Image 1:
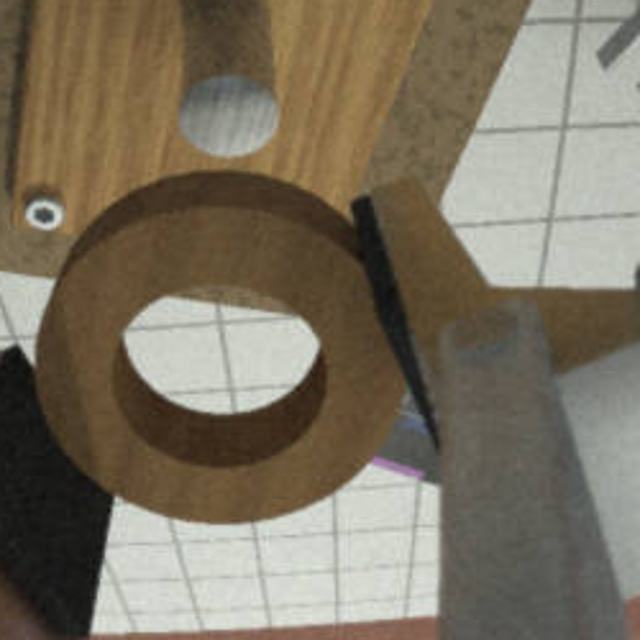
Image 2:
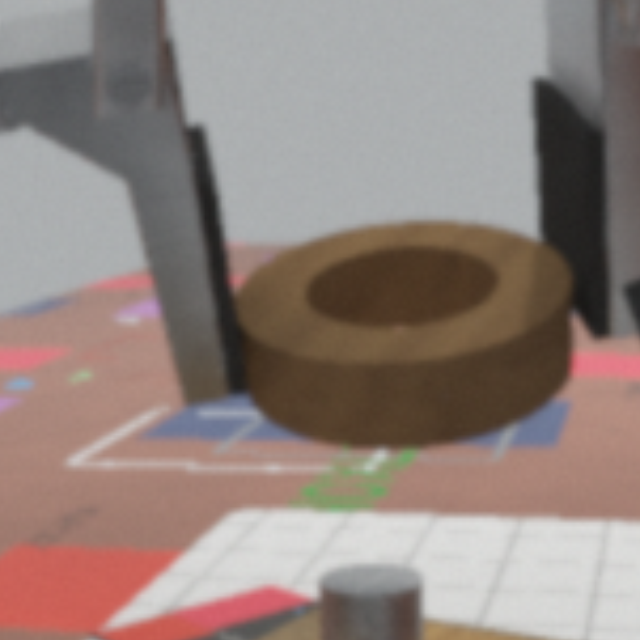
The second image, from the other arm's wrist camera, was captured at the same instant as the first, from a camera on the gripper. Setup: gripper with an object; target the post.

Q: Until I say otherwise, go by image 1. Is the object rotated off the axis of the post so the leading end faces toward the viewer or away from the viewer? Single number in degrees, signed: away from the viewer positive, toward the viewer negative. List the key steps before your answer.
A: Leading end at (221, 331)
10 mm back along its center line: (219, 378)
If it were straight, that would be at (221, 401)
The difference has a component of 19.0 px toward the viewer
At about 6.01 px/mm, that's 19.0 / 6.01 = 3.2 mm
Its rear end leans asin(3.2 / 10) = 19° that way, so its leading end points away from the viewer
=> 19

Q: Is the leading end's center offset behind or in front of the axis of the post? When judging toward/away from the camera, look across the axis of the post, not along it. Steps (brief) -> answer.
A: Image 1: leading end at (221, 331), post at (228, 117)
Image 2: leading end at (409, 367), post at (371, 578)
Let g be the gap along the axis, d the offset away from image 1's camera, and s the offset to the right in image 1
s ≈ -0.8 mm
In image 1 it looks 23.8 mm out along the axis: 0.58 g + 0.82 d = 23.8
In image 2 it looks 24.6 mm out along the axis: 0.95 g + 0.28 d + 0.09 s = 24.6
Solving: g = 22.0 mm, d = 13.5 mm
=> Behind
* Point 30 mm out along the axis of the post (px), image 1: (229, 298)
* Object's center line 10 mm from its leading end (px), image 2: (402, 290)
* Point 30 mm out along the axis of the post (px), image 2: (366, 311)
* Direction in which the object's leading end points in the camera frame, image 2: [0.11, 0.84, 0.53]
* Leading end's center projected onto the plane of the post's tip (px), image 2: (411, 545)
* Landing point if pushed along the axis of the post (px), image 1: (222, 205)

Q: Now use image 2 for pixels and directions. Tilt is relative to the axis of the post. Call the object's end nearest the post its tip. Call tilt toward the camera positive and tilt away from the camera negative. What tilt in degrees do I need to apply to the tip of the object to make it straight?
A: +18°

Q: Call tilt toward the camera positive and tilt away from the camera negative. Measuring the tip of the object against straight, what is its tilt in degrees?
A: -18°

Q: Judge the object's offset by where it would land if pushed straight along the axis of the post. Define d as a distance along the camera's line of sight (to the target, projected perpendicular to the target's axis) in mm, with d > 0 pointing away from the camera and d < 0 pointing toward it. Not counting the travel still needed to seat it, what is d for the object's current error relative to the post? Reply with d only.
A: 12.9

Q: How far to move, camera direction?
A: 12.9 mm toward the camera.
